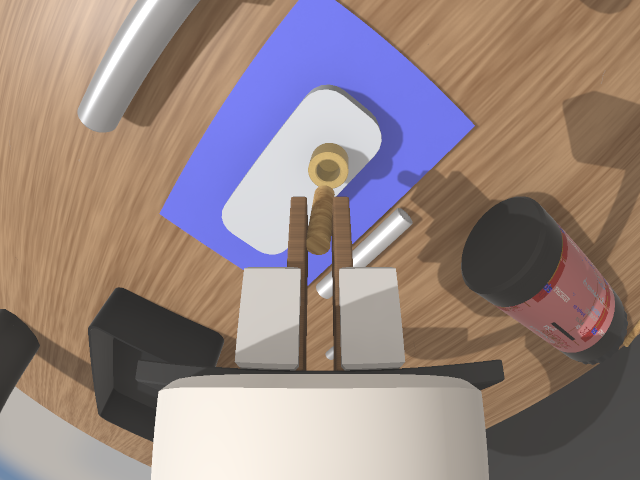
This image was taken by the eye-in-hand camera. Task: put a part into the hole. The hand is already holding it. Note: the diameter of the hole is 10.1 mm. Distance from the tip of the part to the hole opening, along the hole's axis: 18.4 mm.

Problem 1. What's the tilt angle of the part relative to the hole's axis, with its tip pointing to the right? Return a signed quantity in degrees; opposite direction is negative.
-0.7
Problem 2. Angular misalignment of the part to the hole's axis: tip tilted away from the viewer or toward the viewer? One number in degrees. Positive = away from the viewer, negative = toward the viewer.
-4.2
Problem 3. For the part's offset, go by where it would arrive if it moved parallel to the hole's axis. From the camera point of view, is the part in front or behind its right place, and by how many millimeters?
Behind, 1.8 mm
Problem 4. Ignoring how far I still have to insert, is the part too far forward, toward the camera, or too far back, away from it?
It's too far back.
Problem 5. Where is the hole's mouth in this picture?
(328,171)
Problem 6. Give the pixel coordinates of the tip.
(324,194)
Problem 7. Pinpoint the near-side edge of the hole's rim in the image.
(329,160)
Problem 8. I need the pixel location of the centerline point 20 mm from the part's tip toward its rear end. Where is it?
(320,225)
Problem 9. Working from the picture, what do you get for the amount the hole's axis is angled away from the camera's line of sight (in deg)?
22.9 degrees
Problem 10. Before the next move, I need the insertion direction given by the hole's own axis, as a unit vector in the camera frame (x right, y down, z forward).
[0.08, -0.56, 0.83]
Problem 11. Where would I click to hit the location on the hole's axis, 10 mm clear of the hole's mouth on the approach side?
(326,181)
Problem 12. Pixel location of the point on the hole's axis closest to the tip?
(325,190)
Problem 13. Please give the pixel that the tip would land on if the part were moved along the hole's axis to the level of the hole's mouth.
(327,175)
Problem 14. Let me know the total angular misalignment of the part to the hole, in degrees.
4.2 degrees
